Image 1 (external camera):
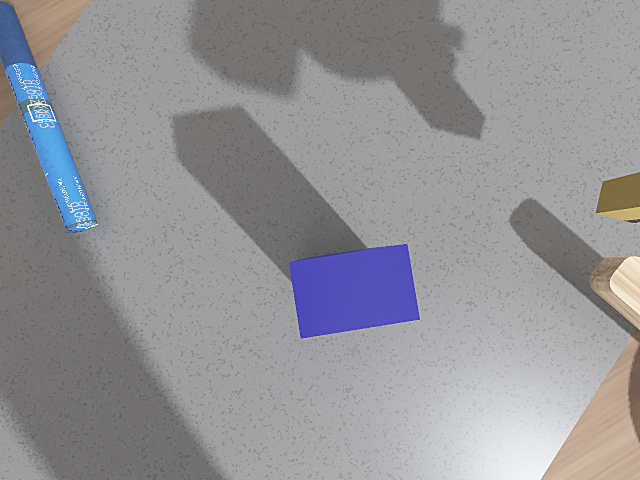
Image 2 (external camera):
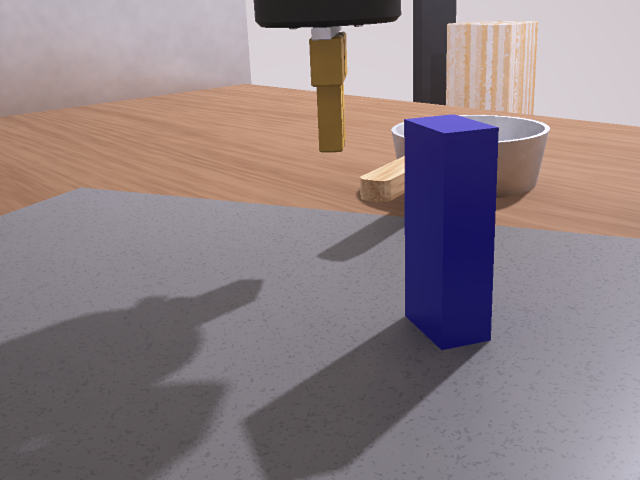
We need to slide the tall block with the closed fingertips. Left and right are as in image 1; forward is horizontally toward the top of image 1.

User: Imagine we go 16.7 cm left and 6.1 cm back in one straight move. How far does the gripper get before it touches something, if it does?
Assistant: About 8.5 cm
